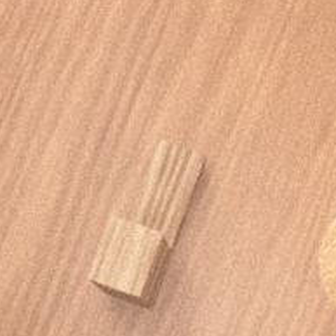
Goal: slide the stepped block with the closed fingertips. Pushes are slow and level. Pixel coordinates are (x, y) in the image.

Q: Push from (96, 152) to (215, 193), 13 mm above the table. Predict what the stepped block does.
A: It slides, and turns clockwise by about 45° (seen from above).
